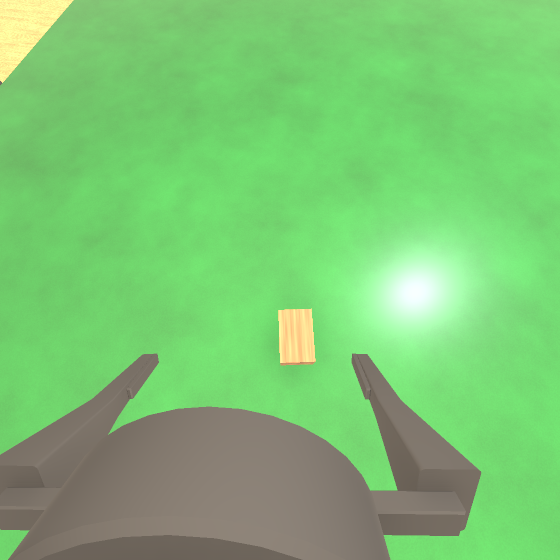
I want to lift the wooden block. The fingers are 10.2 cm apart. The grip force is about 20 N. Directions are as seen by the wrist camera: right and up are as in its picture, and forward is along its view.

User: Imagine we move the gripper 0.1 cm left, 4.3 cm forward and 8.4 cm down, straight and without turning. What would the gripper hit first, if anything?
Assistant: The table

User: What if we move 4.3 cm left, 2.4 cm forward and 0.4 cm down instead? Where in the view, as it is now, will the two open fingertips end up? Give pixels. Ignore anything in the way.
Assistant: [105, 353] and [271, 352]

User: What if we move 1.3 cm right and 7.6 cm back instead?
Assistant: [83, 437] and [480, 440]

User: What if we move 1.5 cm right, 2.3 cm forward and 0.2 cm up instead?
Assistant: [198, 343] and [366, 343]
